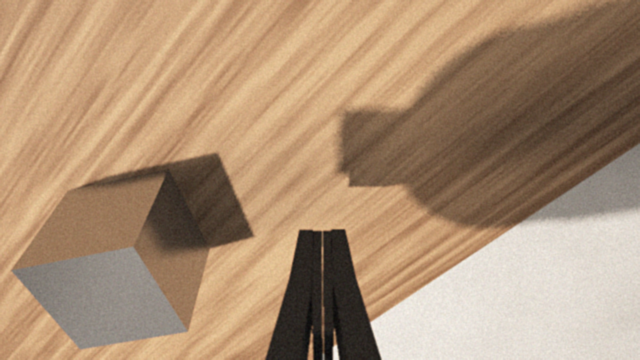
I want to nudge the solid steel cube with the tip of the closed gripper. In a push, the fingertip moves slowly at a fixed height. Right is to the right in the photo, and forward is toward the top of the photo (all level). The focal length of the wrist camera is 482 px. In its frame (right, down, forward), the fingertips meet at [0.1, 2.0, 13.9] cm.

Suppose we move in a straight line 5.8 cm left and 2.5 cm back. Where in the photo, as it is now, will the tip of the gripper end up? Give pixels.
[140, 306]

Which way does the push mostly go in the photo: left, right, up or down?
left

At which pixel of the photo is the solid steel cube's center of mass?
[125, 258]

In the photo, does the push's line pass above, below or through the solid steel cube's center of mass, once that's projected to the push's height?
Below it

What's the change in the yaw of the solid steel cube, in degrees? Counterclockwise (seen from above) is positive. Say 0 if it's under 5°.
-23

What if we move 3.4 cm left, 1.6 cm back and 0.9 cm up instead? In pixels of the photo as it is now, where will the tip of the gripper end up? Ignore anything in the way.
[206, 310]

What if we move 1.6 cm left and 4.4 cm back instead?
[276, 342]

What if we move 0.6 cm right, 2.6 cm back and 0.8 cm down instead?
[340, 287]
